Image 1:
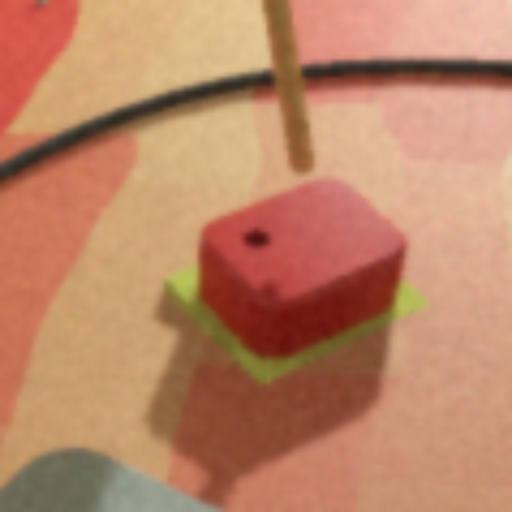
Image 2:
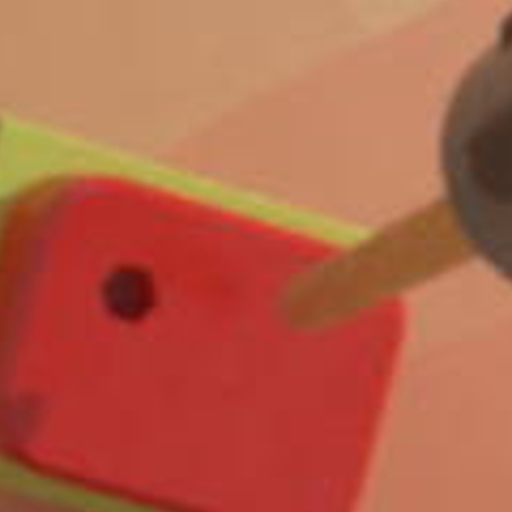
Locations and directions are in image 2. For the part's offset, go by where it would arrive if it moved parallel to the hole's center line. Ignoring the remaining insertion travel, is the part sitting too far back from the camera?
Yes.
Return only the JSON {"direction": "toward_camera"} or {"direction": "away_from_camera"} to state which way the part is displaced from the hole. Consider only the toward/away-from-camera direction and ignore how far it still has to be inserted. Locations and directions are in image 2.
{"direction": "away_from_camera"}
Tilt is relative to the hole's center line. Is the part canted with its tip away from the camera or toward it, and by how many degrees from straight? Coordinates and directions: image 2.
Tip away from the camera, 6°
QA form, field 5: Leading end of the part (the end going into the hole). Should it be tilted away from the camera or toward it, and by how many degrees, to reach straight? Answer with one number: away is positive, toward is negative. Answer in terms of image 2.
-6°
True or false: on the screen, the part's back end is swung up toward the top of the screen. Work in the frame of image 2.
True
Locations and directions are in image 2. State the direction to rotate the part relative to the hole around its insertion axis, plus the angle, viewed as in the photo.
clockwise, 18°
